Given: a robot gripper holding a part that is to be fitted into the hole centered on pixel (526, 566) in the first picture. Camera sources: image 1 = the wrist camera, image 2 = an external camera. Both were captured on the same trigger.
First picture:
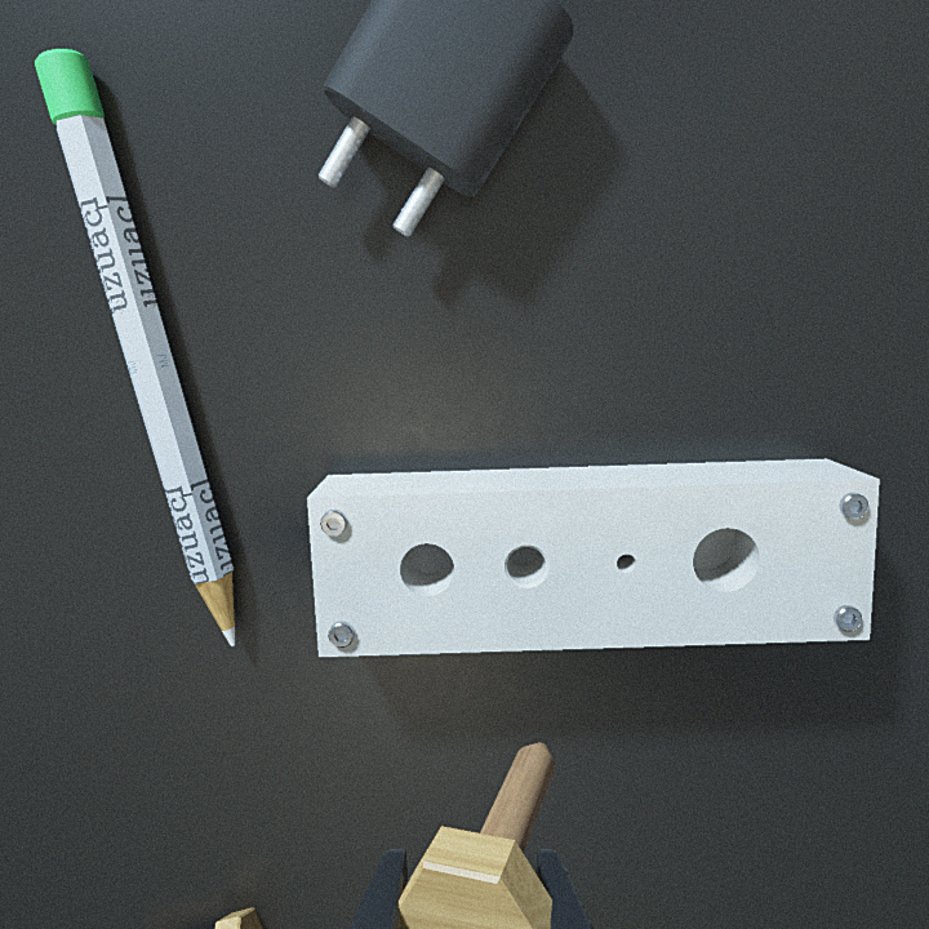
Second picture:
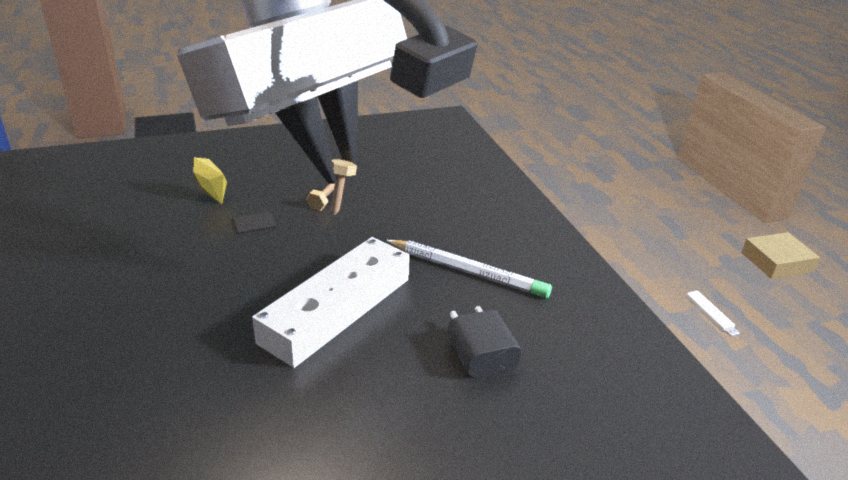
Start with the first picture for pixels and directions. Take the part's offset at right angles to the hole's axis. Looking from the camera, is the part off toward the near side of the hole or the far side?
Far side

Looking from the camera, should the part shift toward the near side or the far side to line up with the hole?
Near side

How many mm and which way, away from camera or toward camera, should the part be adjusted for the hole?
15.5 mm toward the camera.

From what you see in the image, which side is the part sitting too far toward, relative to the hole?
The left

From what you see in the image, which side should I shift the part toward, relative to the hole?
The right

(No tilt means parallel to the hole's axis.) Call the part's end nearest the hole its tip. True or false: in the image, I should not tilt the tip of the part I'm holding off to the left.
False

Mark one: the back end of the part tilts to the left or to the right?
left
